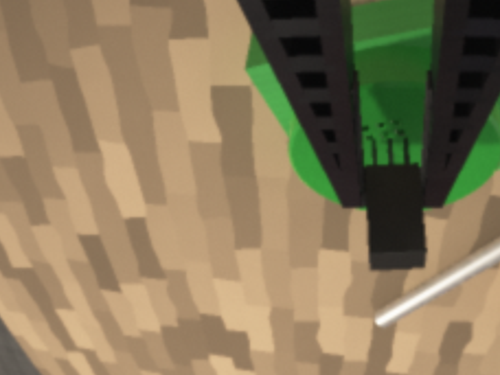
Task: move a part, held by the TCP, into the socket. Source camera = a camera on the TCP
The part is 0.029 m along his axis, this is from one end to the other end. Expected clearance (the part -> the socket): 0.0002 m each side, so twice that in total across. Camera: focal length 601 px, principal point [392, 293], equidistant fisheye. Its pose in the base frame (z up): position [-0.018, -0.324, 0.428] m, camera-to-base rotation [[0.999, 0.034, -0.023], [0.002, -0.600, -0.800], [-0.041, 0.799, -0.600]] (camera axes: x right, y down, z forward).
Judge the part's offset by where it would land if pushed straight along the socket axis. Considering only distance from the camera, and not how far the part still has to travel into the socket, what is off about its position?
It is too far from the camera
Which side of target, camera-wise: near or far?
Far.
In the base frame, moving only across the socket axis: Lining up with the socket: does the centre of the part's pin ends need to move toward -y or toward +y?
+y
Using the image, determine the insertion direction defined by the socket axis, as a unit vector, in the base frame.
[-0.06, 0.23, -0.97]
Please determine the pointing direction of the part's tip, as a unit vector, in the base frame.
[-0.10, 0.25, -0.96]
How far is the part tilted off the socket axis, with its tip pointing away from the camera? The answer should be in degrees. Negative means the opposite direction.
-2
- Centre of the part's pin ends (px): [389, 144]
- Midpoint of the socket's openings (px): [383, 130]
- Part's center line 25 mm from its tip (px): [396, 243]
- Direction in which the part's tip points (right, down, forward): [-0.06, -0.92, 0.38]
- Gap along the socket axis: 1.5 mm
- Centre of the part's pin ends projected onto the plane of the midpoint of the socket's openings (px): [389, 139]
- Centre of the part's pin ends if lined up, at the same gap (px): [383, 136]
